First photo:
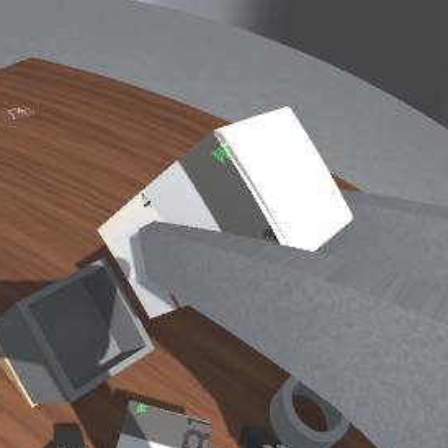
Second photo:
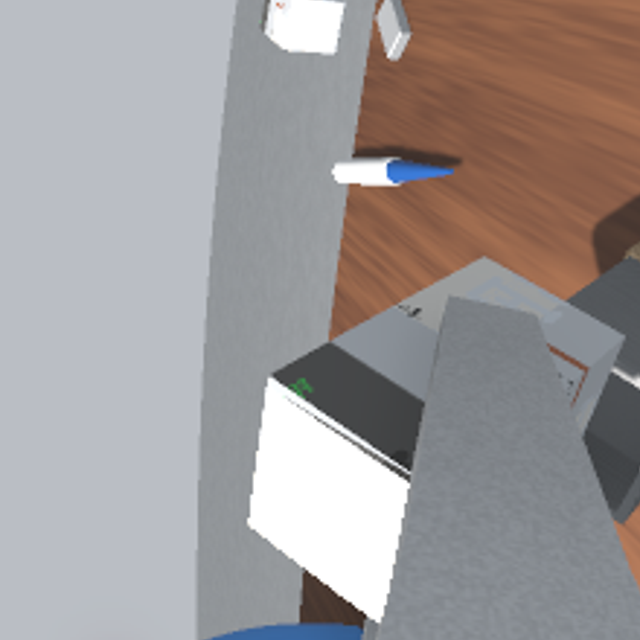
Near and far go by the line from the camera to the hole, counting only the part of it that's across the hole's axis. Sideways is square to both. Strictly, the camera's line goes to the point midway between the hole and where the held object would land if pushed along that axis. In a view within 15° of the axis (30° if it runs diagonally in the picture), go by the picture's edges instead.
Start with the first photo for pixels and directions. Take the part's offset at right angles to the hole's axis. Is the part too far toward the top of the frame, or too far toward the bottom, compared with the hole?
Too far toward the top
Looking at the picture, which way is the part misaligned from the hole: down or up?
Up
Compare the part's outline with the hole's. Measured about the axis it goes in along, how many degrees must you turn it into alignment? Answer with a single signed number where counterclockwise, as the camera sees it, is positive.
-2.0 degrees
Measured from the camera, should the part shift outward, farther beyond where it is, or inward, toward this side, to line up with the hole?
Inward
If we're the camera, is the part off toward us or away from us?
away from us
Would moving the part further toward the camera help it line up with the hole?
Yes
